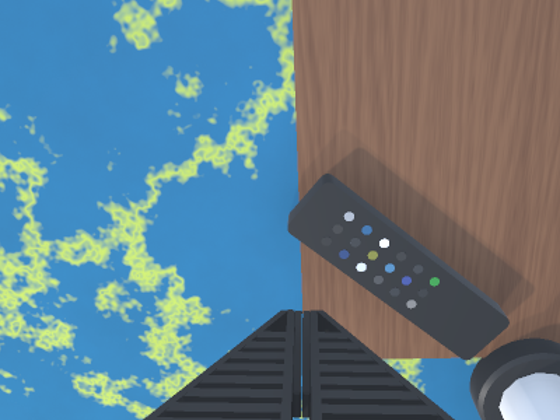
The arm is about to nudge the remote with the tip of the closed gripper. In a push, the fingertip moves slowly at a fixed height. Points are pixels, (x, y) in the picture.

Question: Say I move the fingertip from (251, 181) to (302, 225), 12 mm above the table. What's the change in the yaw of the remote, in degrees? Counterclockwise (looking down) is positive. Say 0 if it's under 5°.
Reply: 0
